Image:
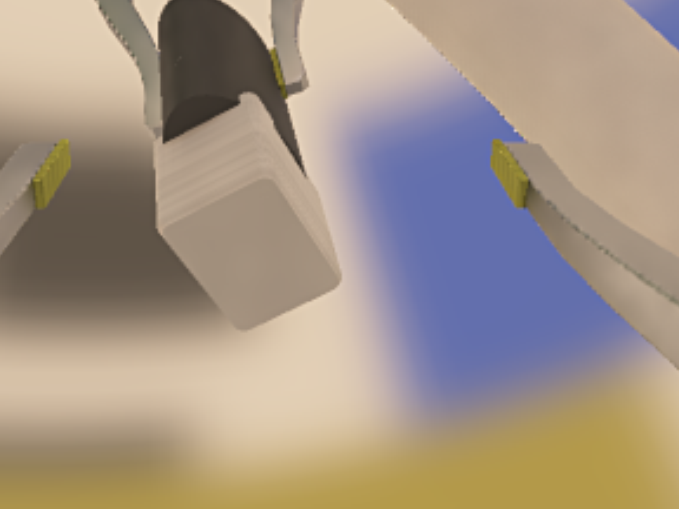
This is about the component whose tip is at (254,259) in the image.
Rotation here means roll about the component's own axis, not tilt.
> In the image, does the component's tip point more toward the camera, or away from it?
Toward
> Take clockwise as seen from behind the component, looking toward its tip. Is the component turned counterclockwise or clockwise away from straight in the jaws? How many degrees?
10.3° clockwise
